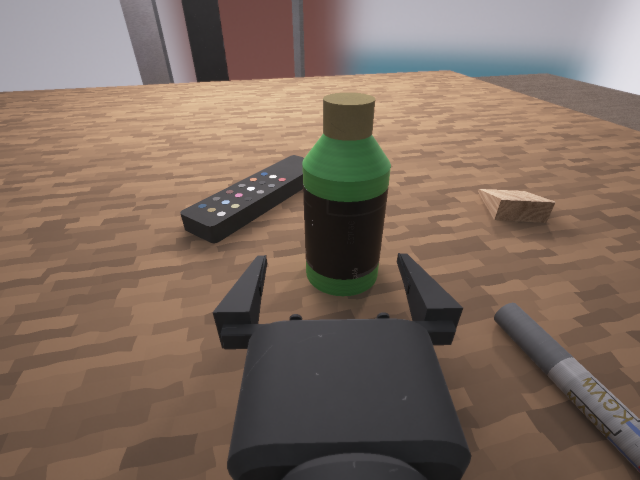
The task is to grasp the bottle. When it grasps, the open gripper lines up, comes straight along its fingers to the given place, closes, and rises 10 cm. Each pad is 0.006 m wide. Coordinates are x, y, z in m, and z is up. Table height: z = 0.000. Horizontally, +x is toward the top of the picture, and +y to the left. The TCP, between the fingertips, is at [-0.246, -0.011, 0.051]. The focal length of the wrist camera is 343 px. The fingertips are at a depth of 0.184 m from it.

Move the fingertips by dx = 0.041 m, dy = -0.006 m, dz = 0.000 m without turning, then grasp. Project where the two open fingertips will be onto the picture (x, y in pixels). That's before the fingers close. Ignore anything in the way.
[285, 218] and [395, 217]

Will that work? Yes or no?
Yes

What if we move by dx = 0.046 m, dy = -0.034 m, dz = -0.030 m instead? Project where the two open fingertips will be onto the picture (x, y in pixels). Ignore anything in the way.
[327, 251] and [427, 249]

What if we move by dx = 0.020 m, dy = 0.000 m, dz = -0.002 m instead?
[271, 241] and [390, 239]
